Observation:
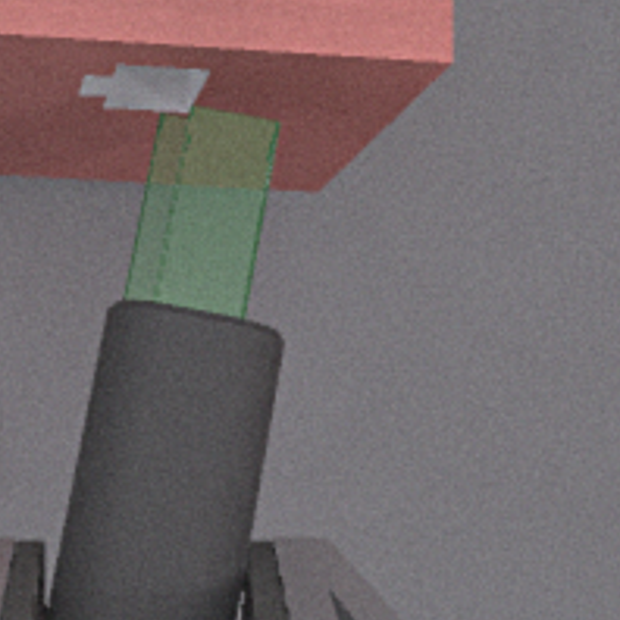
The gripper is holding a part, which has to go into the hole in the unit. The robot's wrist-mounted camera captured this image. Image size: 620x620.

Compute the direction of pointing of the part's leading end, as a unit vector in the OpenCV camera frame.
[0.19, -0.96, 0.22]
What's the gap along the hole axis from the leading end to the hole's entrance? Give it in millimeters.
4 mm
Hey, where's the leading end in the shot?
[231, 132]
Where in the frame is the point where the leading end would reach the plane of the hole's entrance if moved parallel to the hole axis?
[232, 81]
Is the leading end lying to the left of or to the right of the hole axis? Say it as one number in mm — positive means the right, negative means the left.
6
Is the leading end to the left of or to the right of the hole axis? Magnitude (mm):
right, 6 mm
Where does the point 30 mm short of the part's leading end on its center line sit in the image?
[157, 530]
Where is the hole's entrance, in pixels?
[154, 89]
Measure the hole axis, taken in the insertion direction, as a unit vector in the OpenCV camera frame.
[0.03, -0.98, 0.21]
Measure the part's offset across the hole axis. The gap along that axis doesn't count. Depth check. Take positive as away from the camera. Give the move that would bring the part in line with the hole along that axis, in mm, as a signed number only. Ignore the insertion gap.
+3
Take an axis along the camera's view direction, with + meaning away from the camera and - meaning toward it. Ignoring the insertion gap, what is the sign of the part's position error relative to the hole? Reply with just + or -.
-
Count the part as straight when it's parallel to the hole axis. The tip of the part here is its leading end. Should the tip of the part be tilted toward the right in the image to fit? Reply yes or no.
no
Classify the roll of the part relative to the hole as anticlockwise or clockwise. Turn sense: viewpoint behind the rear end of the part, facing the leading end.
anticlockwise
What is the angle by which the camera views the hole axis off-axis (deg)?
74°
